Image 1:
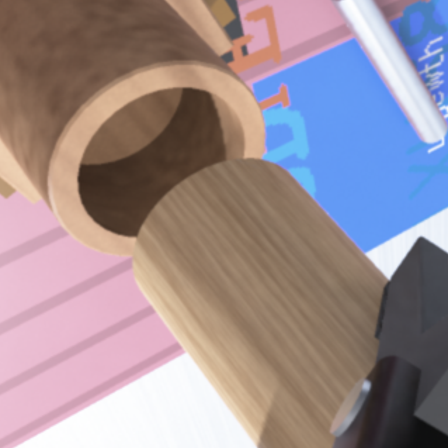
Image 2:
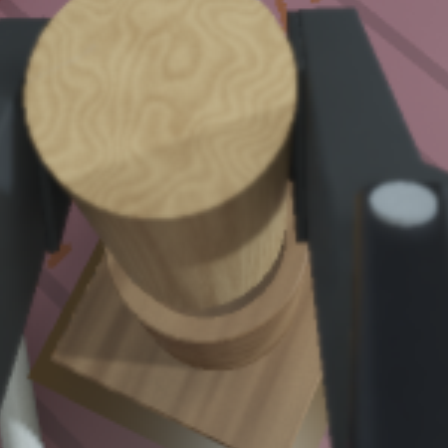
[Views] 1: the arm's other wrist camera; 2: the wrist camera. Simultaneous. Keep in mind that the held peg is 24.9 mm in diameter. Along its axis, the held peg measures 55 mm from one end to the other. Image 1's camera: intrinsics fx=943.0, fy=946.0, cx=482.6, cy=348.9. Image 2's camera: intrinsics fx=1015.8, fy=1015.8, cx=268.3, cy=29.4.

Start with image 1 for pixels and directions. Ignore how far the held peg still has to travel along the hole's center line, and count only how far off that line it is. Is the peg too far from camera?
No

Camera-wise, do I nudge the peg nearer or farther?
farther

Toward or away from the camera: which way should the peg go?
Away from the camera
